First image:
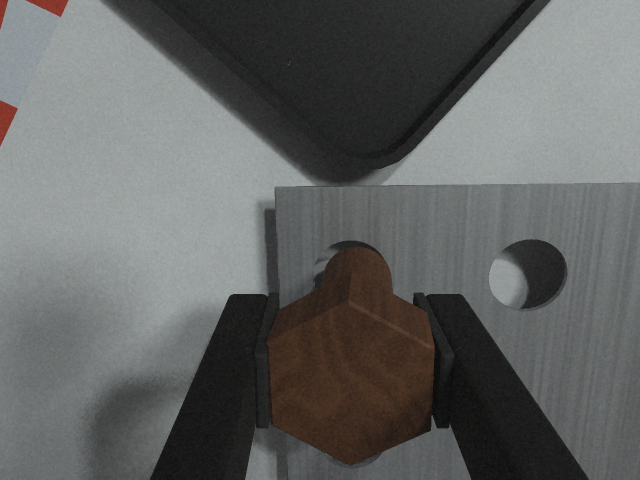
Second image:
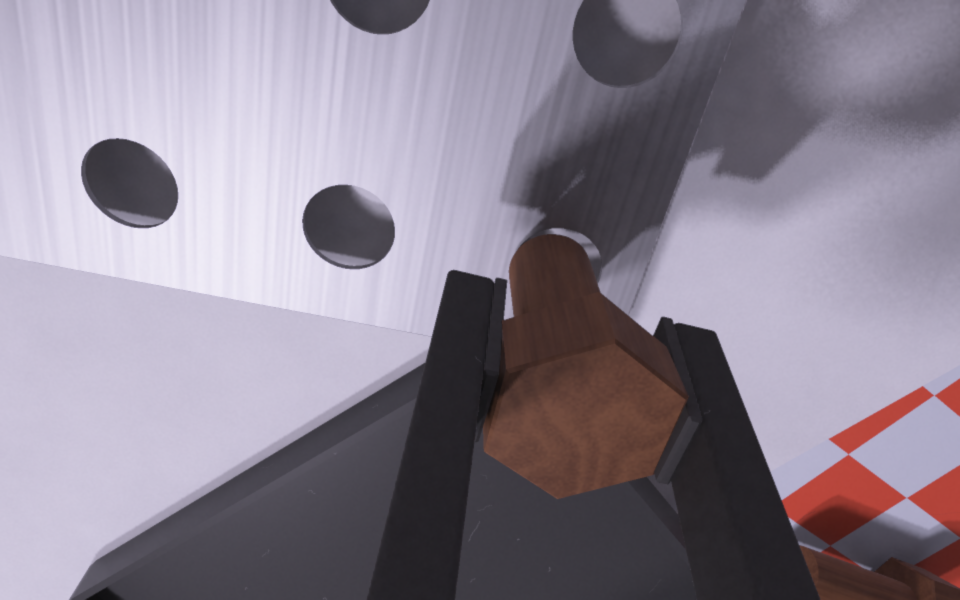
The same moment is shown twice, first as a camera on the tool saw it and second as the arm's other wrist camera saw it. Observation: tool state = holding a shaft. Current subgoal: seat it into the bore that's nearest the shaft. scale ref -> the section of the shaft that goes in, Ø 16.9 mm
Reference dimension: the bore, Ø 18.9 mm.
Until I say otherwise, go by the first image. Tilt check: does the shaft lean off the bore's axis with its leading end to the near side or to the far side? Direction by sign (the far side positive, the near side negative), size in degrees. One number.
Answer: -1
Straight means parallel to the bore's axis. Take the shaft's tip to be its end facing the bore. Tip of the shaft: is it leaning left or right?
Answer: Right.
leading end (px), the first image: [357, 279]
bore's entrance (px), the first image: [350, 276]
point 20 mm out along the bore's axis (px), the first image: [351, 309]
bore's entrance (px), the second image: [556, 269]
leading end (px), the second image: [549, 271]
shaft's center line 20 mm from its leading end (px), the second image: [561, 323]
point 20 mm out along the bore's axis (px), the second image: [563, 321]
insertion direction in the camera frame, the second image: [0.03, -0.51, 0.86]
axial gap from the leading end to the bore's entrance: 1.6 mm
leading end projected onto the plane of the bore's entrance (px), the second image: [549, 267]
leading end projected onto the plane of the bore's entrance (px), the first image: [357, 277]
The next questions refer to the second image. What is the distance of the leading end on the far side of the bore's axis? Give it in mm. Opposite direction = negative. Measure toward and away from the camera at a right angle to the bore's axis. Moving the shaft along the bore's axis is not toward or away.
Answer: -0.7
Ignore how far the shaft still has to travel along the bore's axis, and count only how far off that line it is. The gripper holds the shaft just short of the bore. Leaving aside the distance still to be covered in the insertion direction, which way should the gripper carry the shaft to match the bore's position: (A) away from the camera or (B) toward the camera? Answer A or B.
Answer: A
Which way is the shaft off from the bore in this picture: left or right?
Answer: left
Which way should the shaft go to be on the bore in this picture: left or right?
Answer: right
